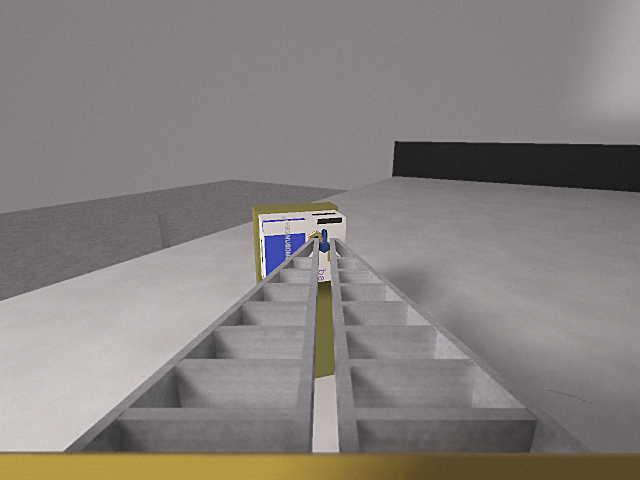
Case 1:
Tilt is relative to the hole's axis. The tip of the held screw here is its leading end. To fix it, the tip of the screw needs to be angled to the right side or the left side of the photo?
It needs to be angled to the left side.
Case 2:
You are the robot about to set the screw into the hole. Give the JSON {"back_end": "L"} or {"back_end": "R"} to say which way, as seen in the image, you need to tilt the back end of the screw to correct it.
{"back_end": "R"}
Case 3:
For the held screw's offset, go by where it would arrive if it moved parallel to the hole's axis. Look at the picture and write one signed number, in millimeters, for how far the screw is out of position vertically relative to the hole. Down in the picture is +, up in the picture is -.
-7.3 mm
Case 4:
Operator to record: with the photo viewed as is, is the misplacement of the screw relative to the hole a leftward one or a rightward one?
Rightward
